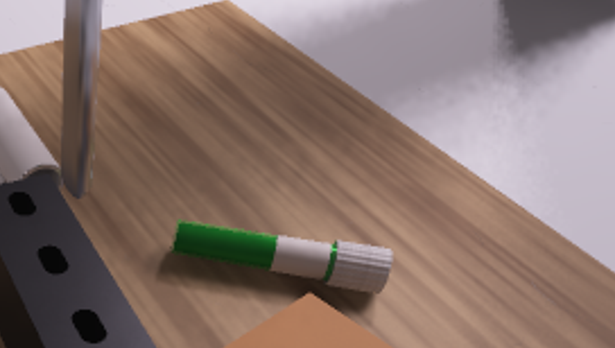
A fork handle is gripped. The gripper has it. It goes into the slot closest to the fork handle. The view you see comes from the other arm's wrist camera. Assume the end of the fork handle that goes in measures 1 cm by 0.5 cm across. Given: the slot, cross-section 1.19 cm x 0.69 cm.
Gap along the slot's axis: 24.6 mm
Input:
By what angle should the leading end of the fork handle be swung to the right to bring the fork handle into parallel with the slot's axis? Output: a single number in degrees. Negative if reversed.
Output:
-2
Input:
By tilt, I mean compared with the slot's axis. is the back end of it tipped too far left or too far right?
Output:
left
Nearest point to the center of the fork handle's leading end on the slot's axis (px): (56, 189)
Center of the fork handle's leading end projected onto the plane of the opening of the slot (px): (69, 261)
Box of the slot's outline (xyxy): [37, 245, 68, 274]
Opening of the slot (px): (52, 259)
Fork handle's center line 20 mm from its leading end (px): (78, 126)
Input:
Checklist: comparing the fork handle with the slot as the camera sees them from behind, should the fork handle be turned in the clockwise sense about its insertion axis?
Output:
Yes
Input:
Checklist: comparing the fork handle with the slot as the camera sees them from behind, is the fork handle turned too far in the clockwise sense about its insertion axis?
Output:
No
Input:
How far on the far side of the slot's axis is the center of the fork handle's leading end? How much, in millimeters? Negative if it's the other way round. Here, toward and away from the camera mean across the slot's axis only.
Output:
-0.3
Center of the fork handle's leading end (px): (75, 191)
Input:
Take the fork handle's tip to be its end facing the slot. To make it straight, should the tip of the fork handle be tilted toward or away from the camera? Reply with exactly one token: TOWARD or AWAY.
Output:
TOWARD
